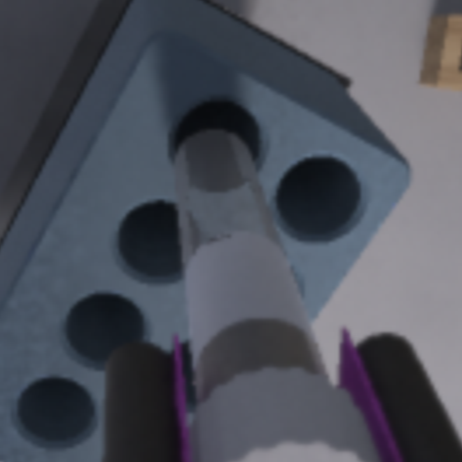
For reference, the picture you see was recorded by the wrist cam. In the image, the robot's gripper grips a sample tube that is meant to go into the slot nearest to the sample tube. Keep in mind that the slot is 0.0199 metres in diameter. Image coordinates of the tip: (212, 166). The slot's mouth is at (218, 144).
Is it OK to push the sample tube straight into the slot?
Not yet. Move the sample tube 2.5 mm to the right and 3.7 mm toward the viewer. Then slide it straight in.
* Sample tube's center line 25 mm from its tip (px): (221, 207)
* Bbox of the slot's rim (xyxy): [174, 101, 262, 185]
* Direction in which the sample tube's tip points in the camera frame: [-0.01, -0.40, 0.92]
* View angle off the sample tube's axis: 19°
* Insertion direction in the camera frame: [-0.02, -0.40, 0.91]
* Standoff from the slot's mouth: 2.1 mm
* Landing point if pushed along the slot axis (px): (211, 162)
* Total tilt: 1°
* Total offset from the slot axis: 4.5 mm
